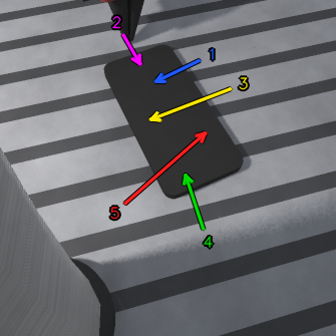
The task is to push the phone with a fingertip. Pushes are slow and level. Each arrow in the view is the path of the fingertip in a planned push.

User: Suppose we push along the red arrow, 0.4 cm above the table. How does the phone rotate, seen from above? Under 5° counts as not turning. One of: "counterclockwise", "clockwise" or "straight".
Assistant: counterclockwise
